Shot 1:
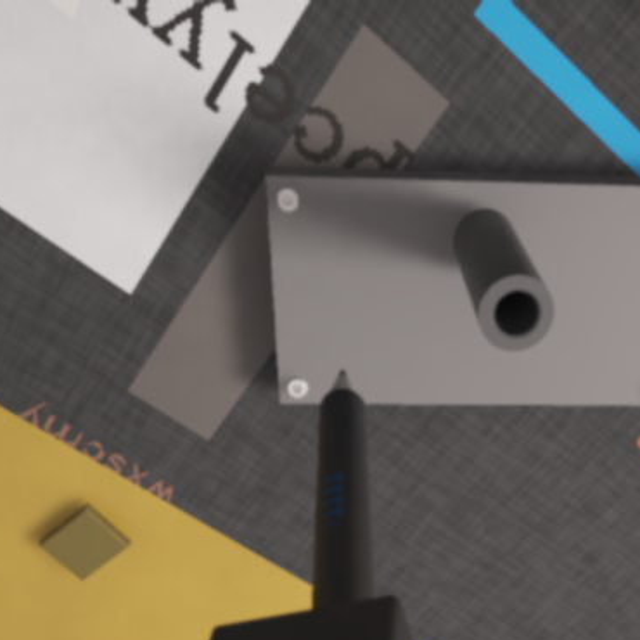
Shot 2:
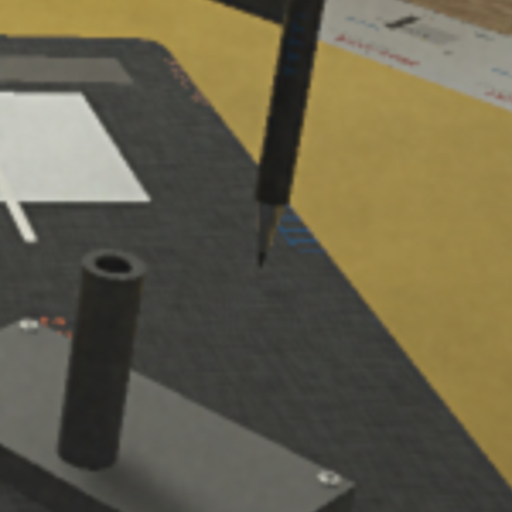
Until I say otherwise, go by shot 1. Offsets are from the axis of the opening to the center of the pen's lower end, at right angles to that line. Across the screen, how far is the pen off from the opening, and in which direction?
40 mm to the left
